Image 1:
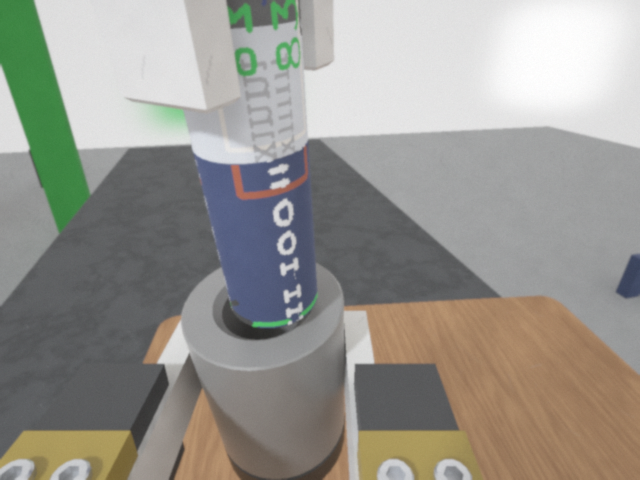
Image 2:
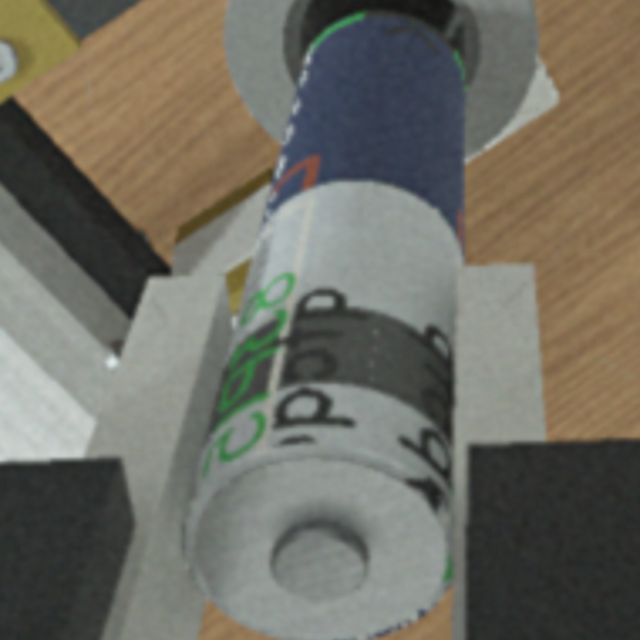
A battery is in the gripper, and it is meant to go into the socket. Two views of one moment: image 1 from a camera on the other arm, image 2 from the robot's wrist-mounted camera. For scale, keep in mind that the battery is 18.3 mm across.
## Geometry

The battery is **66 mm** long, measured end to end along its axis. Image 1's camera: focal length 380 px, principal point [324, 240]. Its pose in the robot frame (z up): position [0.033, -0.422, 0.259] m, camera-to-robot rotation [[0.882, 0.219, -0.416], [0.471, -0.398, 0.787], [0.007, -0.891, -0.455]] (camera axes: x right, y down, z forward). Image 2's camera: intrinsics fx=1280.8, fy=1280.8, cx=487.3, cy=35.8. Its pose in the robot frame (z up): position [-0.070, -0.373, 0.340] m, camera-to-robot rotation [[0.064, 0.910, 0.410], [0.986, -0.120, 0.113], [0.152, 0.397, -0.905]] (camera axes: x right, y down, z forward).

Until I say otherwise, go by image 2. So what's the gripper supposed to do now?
Shift the battery 0.7 mm left and 3.2 mm closer to the camera. Then guide it straight in.
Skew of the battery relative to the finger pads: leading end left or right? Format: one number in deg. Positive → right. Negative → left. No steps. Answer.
0
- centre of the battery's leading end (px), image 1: [274, 296]
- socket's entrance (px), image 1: [263, 301]
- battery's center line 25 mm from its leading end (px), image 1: [259, 191]
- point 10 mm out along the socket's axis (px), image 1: [257, 265]
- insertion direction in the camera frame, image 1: [0.03, 0.82, 0.58]
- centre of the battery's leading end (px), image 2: [383, 84]
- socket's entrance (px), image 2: [381, 47]
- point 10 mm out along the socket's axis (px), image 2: [375, 90]
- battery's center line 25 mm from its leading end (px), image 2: [366, 210]
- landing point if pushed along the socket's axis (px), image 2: [384, 73]
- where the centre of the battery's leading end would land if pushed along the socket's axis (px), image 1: [276, 305]
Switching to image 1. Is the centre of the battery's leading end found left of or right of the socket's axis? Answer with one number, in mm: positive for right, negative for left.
2.5
